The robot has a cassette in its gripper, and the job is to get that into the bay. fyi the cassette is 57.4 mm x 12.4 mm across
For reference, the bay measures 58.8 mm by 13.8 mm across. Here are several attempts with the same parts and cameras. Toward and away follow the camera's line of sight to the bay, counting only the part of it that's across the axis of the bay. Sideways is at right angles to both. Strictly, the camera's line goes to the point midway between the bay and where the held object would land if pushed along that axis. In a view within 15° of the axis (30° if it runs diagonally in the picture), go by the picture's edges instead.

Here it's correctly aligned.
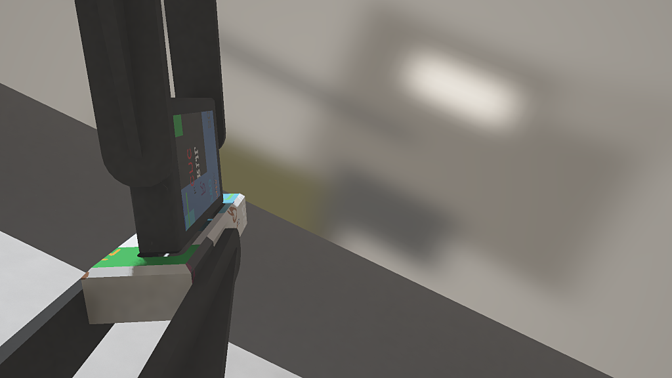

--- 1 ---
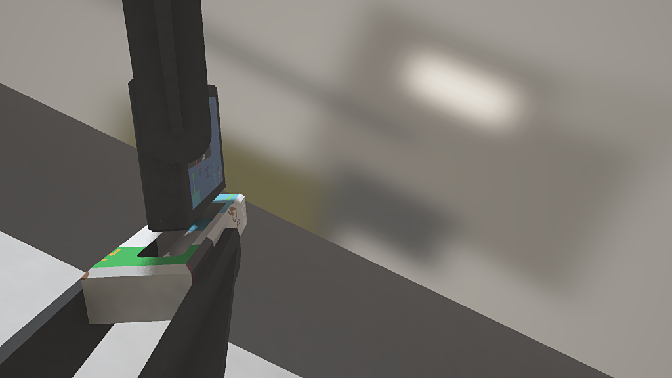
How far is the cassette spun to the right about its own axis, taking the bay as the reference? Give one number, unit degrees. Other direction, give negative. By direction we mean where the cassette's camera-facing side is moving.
0.9
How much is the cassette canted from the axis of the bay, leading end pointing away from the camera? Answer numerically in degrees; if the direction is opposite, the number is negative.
0.0
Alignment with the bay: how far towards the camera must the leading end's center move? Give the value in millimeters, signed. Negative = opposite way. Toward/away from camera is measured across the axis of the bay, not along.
5
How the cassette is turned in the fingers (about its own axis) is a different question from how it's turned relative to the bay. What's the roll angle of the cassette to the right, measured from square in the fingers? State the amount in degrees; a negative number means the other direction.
-14.0
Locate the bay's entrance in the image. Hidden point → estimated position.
(189, 224)
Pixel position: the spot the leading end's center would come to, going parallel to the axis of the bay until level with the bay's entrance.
(195, 219)

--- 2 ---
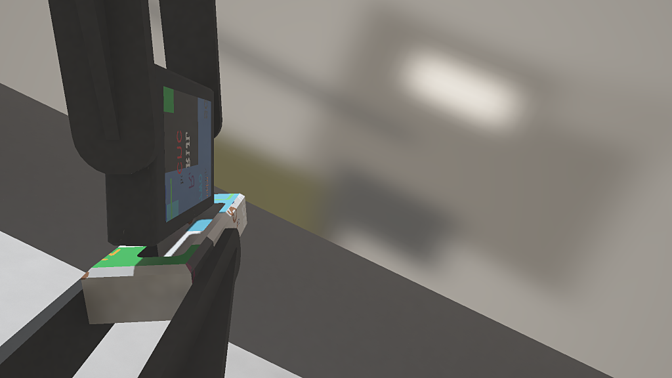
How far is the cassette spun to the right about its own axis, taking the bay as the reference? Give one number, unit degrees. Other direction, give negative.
0.0
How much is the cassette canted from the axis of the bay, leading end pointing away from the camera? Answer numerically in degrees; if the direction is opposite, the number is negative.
-3.7
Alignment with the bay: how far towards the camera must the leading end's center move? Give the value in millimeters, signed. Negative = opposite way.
-15
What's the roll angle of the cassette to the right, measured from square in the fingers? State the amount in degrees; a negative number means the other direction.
-0.2
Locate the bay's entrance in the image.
(189, 224)
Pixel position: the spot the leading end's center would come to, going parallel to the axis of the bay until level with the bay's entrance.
(175, 240)

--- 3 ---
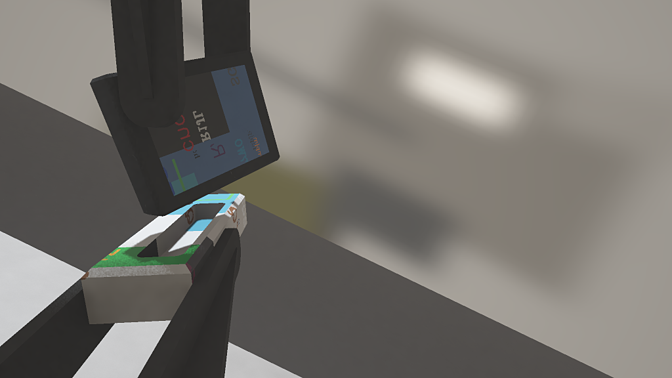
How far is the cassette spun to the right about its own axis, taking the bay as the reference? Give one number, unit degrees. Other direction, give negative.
-39.0
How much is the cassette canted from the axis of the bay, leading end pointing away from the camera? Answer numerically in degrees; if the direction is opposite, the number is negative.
1.8
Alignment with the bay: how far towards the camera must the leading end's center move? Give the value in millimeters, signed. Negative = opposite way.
6
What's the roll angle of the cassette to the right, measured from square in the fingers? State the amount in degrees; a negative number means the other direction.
-30.2
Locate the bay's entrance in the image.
(189, 224)
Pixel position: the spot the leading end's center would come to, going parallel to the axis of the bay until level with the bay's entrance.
(223, 216)
